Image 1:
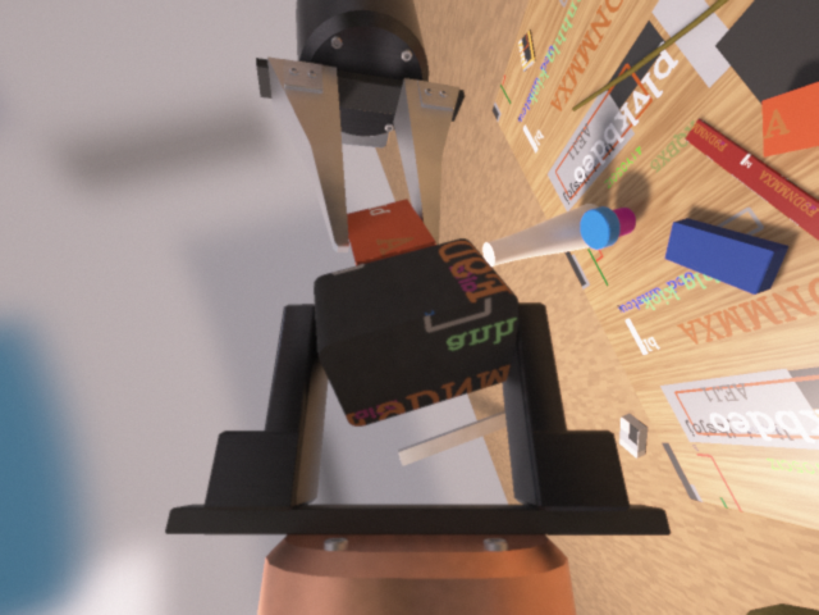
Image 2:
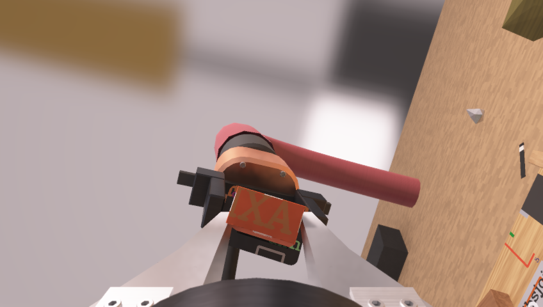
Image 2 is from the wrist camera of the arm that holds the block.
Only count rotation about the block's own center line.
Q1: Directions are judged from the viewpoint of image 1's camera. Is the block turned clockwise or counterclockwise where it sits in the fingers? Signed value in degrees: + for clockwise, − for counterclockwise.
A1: -17.1
